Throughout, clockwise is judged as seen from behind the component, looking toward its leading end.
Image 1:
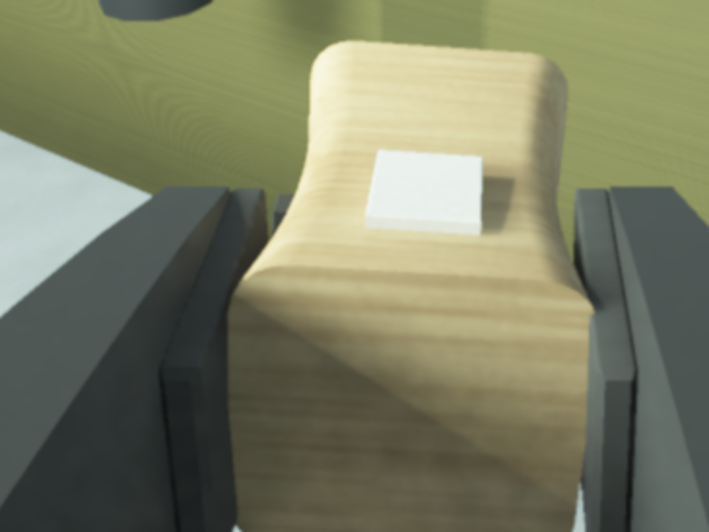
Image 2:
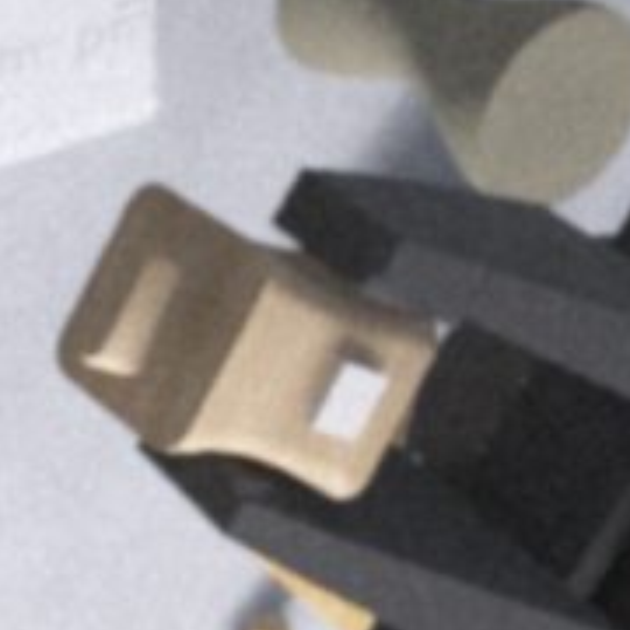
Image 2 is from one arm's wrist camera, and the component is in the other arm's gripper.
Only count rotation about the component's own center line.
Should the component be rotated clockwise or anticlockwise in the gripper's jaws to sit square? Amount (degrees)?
anticlockwise, 4°
